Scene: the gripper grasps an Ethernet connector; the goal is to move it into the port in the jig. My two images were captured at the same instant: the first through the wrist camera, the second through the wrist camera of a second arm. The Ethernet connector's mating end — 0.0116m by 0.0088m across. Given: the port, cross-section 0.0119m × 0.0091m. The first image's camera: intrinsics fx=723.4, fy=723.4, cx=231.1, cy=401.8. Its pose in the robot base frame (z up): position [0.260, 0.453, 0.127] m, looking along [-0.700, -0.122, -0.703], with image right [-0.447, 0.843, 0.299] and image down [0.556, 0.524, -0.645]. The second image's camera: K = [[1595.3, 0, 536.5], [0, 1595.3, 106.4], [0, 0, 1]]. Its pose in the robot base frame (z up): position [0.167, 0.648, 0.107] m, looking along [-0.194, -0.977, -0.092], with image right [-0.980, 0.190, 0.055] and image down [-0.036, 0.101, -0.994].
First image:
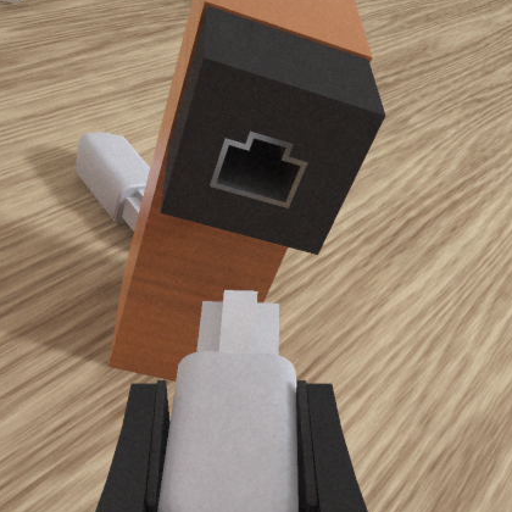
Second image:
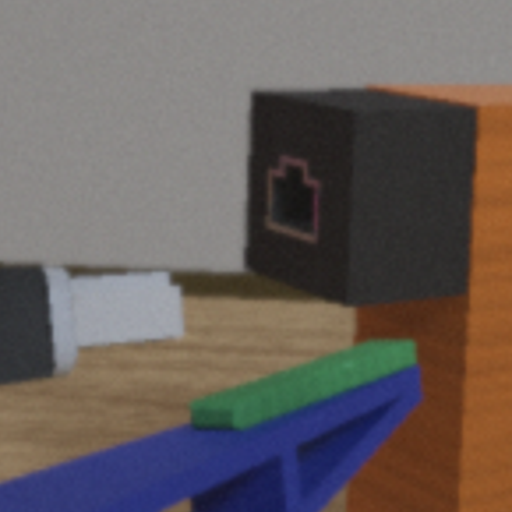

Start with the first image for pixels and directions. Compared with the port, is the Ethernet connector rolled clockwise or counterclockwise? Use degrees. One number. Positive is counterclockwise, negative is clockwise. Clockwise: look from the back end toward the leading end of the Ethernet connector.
+17.4

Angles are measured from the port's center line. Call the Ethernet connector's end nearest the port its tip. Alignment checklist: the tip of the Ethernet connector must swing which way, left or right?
left

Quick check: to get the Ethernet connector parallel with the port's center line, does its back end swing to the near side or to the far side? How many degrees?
1.2° to the far side

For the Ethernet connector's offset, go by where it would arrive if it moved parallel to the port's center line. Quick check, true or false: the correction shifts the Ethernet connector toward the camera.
True

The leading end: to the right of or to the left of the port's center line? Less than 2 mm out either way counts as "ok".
Left
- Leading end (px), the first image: (240, 318)
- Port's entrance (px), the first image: (258, 174)
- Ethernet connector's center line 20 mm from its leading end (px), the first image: (234, 412)
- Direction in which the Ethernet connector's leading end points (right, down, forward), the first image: [0.05, -0.72, 0.69]
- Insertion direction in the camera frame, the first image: [0.00, -0.74, 0.68]
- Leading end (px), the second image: (165, 314)
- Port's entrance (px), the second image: (292, 204)
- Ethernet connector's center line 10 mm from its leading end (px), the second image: (92, 321)
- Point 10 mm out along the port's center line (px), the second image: (228, 208)
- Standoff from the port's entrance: 20 mm
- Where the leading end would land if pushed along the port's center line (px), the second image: (293, 301)
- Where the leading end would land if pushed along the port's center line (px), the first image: (239, 244)
